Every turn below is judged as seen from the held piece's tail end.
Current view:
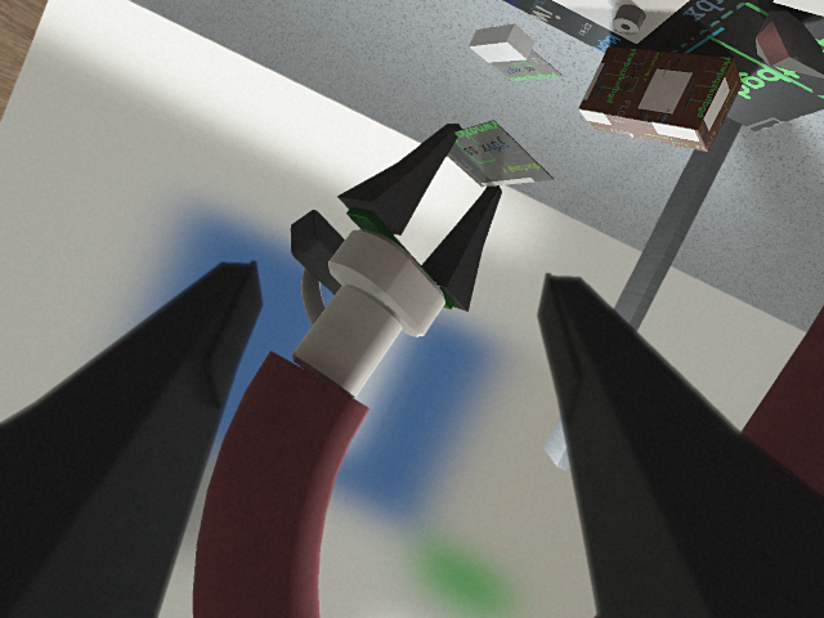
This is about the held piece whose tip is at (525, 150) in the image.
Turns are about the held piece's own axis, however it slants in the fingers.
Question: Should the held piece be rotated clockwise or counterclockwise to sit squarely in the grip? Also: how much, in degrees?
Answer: Counterclockwise, 6°
